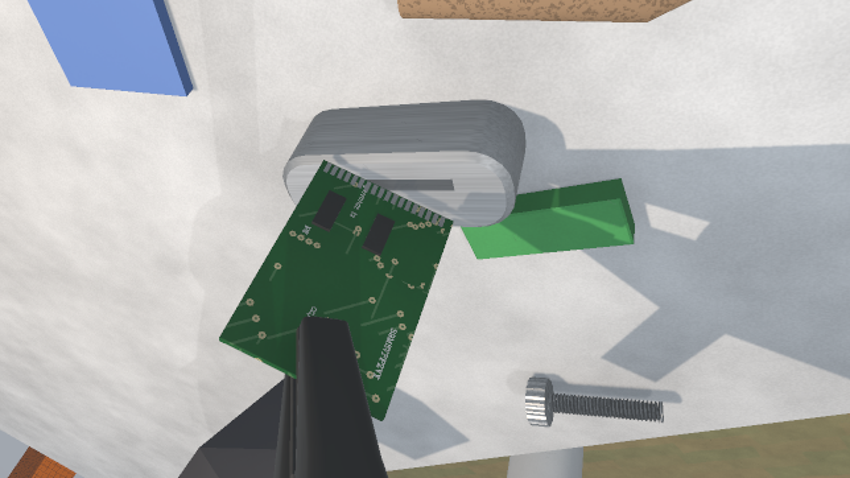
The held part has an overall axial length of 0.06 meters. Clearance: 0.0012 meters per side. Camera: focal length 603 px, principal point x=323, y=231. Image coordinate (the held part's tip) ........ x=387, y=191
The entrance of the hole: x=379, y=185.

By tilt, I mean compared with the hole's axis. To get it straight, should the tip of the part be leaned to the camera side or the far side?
Lean it 2° to the far side.
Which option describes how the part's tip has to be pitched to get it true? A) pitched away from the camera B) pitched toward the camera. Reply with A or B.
A
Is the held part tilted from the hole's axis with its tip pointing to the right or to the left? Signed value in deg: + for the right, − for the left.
2
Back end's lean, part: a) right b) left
b
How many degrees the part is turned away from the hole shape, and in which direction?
33° clockwise
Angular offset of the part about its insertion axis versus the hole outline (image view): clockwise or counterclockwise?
clockwise
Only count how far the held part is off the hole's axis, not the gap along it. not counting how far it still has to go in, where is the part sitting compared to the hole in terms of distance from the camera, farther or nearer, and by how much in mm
nearer, 2 mm
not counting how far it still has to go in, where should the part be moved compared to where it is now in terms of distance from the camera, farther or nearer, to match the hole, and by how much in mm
farther, 2 mm
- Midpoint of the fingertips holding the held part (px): x=316, y=336
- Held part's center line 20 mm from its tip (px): x=363, y=244
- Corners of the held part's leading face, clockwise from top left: x=324, y=159, x=453, y=220, x=451, y=224, x=323, y=163
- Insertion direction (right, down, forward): [0.34, -0.71, 0.62]
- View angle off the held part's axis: 47°
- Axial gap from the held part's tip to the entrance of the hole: 3 mm
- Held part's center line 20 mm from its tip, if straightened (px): x=366, y=244
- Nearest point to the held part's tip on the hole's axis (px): x=376, y=191
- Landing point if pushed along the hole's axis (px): x=390, y=184
